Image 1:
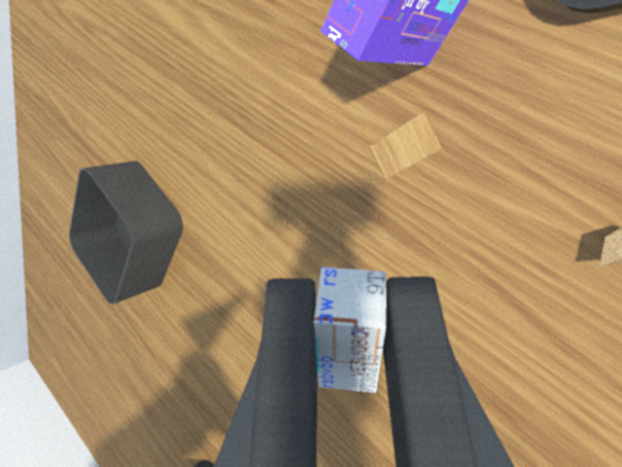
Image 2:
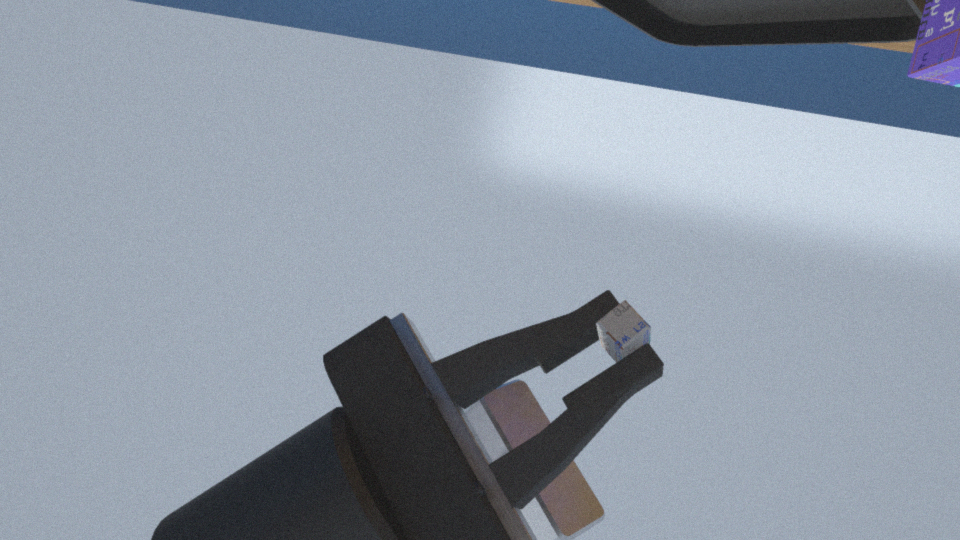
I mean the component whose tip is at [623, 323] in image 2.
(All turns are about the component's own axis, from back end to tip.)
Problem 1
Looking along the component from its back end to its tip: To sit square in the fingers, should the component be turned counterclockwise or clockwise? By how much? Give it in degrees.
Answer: 6 deg counterclockwise

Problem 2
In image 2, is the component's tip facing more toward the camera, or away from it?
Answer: Toward

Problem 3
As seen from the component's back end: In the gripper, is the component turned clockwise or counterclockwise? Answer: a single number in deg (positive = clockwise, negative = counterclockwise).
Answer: 6
